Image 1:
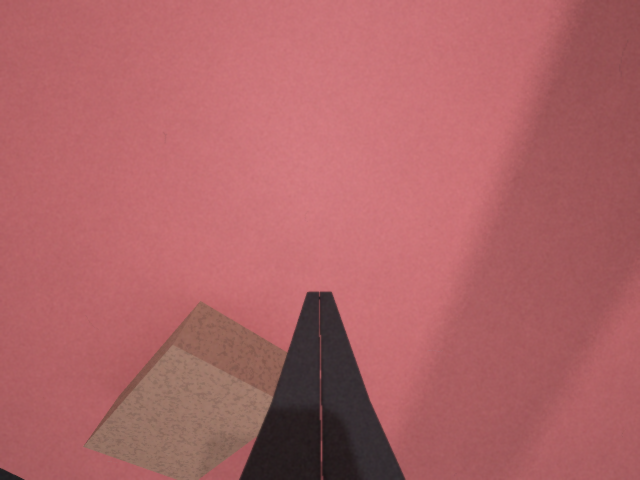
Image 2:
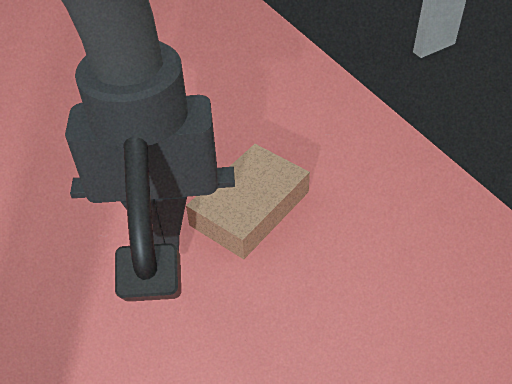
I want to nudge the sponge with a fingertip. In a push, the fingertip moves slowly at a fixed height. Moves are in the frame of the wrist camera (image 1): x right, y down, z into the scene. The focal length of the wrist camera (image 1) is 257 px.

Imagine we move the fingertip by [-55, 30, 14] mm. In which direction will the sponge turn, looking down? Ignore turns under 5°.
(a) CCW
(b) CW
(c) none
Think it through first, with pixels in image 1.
The push goes from [319, 296] to [206, 351].
In image 1, it goes mostly left.
The center of mass is at [195, 401].
The push's line passes above the center of mass.
Pushing left, above the center of mass, turns it counterclockwise.
Answer: a

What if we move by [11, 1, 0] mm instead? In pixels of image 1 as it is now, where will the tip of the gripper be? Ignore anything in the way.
[345, 298]
